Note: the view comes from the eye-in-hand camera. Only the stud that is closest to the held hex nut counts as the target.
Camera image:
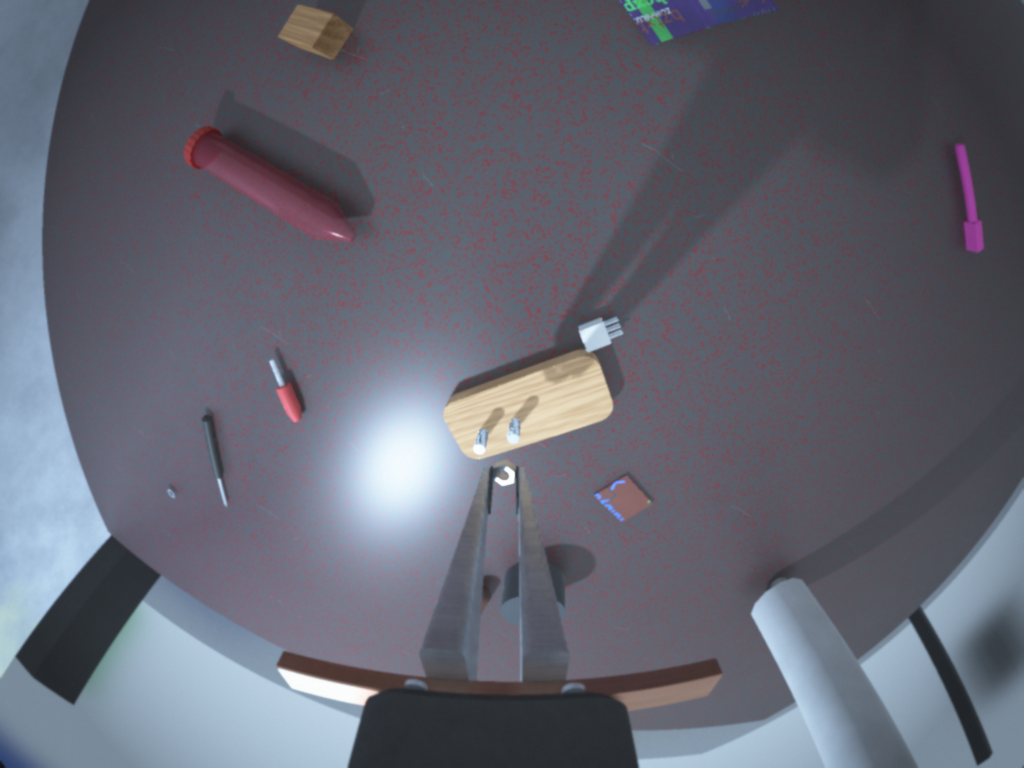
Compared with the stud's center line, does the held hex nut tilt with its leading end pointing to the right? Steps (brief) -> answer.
Leading end at (506, 469)
10 mm back along its center line: (500, 481)
If it were straight, that would be at (504, 483)
The difference has a component of 4.7 px to the left
At about 2.32 px/mm, that's 4.7 / 2.32 = 2.0 mm
Its back end leans asin(2.0 / 10) = 12° that way, so its leading end points to the right
=> Yes

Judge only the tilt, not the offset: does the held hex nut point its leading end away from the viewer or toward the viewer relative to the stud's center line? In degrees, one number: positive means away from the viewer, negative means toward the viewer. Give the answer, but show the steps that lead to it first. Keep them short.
Leading end at (506, 469)
10 mm back along its center line: (500, 481)
If it were straight, that would be at (504, 483)
The difference has a component of 0.8 px toward the viewer
At about 1.77 px/mm, that's 0.8 / 1.77 = 0.5 mm
Its back end leans asin(0.5 / 10) = 3° that way, so its leading end points away from the viewer
=> 3

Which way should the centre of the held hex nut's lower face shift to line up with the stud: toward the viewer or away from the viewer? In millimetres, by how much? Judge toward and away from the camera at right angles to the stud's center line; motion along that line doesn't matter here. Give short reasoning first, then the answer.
Leading end at (506, 469), stud at (513, 439)
Gap along the axis ≈ 19.5 mm
Pushed straight on, it lands at (509, 445)
Its miss has a component of 6.7 px away from the viewer
Scale that way ≈ 1.69 px/mm
Offset = 6.7 / 1.69 = 4.0 mm
=> Toward, 4.0 mm
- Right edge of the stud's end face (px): (519, 439)
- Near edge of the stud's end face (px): (513, 434)
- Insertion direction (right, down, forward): [0.07, -0.42, 0.91]
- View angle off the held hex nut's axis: 37°
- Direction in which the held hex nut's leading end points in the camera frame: [0.26, -0.34, 0.90]
